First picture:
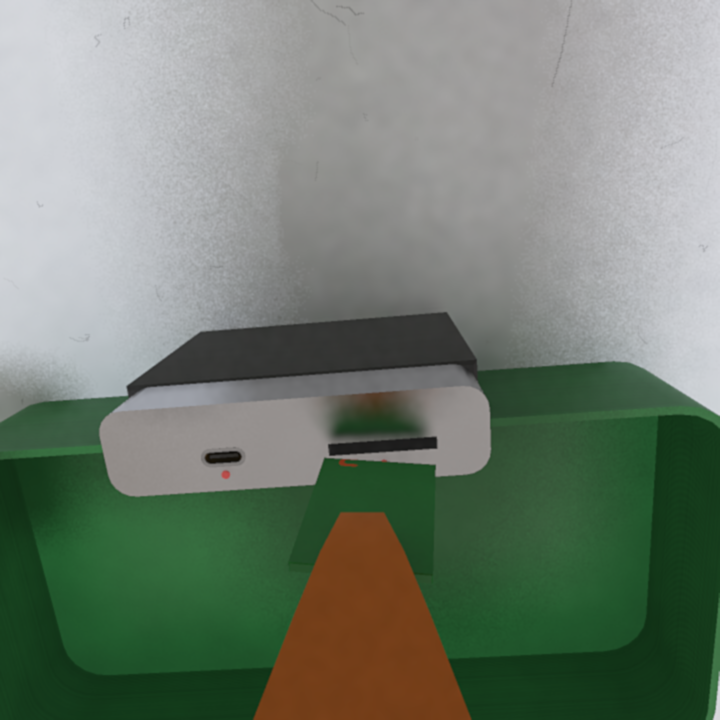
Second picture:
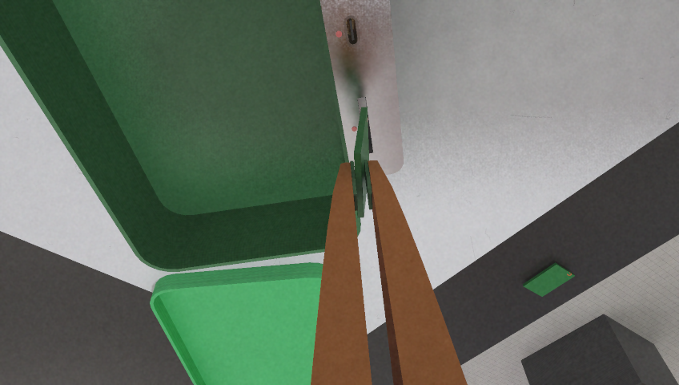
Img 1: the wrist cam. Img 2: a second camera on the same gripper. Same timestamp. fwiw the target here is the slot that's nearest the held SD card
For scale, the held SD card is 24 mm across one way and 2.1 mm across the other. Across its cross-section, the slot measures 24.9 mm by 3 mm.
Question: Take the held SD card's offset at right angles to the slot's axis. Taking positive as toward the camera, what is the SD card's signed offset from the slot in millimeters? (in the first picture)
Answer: -0.7 mm
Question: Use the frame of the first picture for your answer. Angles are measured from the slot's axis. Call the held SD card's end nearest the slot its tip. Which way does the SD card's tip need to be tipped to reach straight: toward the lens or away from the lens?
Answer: Away from the lens, by 8°.
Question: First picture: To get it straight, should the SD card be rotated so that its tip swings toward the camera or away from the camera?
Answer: Away from the camera
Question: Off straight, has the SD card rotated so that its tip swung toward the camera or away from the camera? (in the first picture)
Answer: Toward the camera
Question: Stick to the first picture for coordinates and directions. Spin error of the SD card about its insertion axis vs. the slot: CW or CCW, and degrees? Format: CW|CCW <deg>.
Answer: CW 5
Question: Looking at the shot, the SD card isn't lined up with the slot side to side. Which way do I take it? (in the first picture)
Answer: Right
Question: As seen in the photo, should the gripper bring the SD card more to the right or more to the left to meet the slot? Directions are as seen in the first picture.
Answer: It should bring it more to the right.
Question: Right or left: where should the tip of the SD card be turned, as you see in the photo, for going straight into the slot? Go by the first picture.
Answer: left
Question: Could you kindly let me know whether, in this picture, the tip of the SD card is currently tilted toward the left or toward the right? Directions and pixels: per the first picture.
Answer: The tip is tilted toward the right.
